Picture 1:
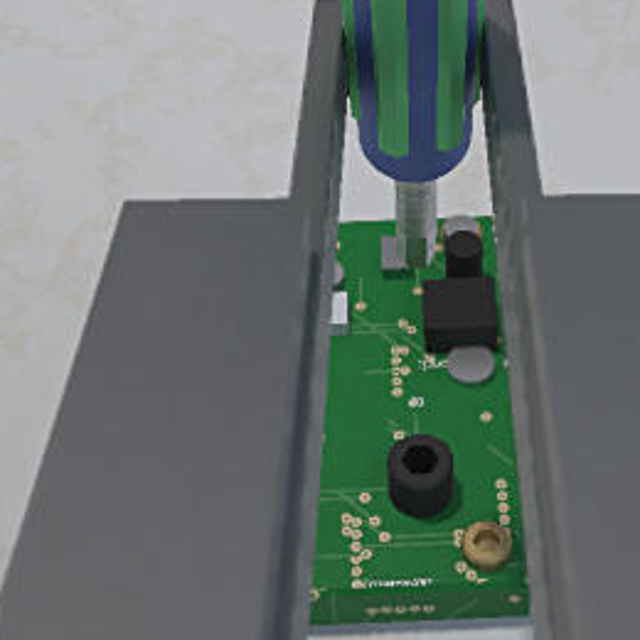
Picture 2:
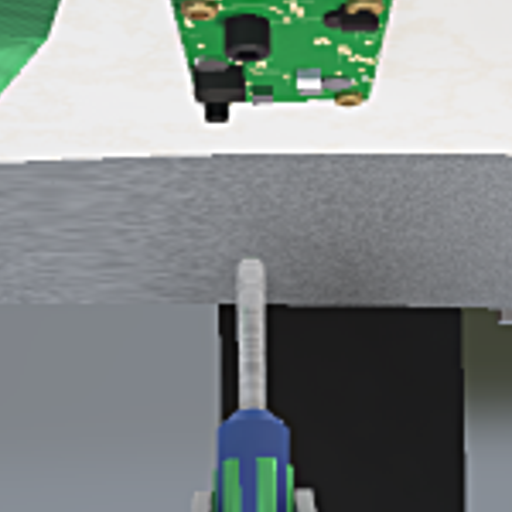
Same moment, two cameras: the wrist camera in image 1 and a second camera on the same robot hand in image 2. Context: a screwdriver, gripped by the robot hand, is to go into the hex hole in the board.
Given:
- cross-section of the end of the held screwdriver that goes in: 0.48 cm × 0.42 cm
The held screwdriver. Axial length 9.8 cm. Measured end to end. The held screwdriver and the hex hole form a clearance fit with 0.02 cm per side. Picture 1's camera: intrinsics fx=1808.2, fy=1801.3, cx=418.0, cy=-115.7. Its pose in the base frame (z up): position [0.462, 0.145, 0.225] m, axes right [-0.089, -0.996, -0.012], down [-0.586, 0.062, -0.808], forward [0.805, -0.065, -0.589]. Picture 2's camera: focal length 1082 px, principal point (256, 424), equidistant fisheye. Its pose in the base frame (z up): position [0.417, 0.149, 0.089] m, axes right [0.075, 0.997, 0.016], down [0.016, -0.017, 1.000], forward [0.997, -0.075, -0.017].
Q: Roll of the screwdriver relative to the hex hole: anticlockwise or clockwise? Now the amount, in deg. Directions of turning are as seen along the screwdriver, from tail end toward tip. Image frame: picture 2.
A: 2° clockwise

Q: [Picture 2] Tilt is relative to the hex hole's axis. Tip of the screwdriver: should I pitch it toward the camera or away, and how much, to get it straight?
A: Toward, 19°

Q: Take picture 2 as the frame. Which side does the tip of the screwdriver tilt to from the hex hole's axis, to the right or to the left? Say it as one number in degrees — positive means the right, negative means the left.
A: 0
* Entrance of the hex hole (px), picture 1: (420, 459)
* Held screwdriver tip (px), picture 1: (416, 253)
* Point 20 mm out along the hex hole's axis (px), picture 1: (418, 364)
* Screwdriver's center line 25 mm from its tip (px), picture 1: (415, 164)
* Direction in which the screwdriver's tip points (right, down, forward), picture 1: [0.00, 0.57, 0.82]
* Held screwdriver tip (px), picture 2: (250, 262)
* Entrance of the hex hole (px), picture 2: (247, 55)
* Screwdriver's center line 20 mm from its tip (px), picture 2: (251, 361)
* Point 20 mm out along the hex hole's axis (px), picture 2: (248, 153)
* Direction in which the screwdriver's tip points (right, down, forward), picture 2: [-0.01, -0.94, 0.35]
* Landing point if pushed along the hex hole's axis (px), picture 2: (247, 55)
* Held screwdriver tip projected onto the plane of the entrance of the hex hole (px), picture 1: (420, 458)
